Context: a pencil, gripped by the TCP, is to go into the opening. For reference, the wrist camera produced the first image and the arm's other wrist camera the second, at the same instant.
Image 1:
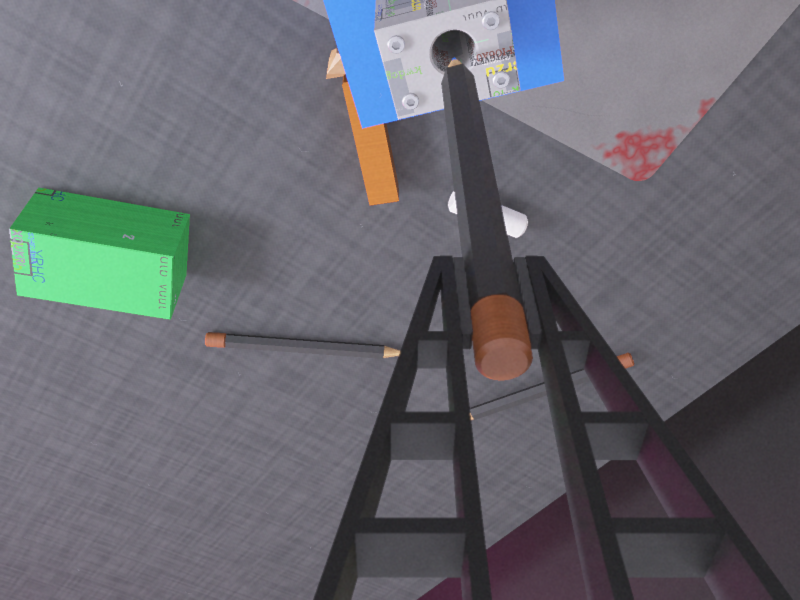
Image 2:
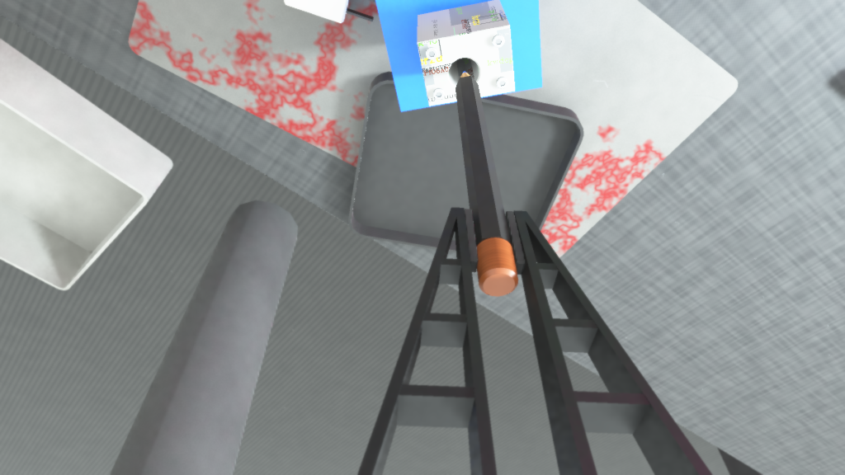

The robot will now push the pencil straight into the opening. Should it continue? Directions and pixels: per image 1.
Yes. It's lined up and straight, so push it straight in.
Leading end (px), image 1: (454, 59)
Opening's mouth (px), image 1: (453, 52)
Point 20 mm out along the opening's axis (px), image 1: (458, 79)
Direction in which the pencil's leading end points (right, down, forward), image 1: [0.00, -0.62, 0.78]
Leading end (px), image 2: (464, 72)
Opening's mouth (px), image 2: (463, 73)
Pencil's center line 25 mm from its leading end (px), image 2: (468, 96)
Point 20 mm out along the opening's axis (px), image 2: (466, 92)
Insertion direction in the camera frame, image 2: [0.00, -0.63, 0.78]
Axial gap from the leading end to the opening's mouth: 1.7 mm
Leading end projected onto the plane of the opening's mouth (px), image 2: (464, 70)
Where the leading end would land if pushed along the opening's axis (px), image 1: (453, 57)
